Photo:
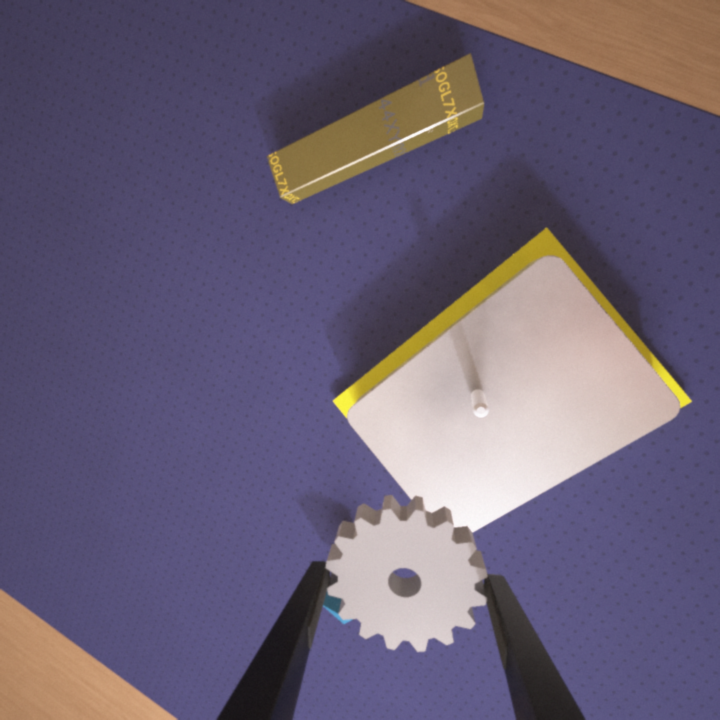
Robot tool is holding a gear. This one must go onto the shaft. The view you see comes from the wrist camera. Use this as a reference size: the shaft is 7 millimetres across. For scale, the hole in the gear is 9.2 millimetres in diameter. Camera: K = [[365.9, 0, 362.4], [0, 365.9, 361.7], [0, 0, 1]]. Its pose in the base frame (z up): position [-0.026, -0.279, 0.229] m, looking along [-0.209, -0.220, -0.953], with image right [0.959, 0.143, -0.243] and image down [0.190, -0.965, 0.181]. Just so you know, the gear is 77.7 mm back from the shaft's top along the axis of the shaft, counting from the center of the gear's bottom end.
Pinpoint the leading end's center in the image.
(404, 564)

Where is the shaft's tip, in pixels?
(481, 410)

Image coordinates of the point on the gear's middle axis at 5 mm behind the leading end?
(404, 576)

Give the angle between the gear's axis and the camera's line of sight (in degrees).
39

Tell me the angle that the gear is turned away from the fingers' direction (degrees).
0

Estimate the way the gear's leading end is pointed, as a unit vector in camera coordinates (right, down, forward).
[0.12, -0.17, 0.98]

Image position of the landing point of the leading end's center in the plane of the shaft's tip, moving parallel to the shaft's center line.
(425, 453)

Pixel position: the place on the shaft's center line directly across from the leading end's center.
(499, 500)

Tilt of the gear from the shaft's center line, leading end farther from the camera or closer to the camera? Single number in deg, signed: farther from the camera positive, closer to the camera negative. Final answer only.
+1

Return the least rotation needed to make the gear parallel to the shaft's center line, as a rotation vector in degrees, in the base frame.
[2, -7, 0]

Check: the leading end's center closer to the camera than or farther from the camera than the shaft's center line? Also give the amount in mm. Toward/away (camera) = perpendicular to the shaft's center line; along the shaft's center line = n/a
24 mm farther

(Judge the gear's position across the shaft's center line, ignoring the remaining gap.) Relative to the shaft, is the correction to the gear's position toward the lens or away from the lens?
Toward the lens

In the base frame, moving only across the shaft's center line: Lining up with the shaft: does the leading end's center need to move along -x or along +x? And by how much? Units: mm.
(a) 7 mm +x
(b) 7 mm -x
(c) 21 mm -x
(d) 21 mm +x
d

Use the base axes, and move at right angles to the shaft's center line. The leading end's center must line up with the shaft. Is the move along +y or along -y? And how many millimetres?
28 mm +y

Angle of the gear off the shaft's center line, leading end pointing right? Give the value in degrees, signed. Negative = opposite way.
-7

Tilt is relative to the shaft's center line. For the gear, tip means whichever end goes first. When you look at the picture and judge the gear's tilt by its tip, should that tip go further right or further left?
The tip should go further right.

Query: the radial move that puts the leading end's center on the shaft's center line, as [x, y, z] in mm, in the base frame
[21.0, 27.7, 0.0]

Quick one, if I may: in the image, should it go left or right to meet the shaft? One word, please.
right

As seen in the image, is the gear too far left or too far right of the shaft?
Too far left
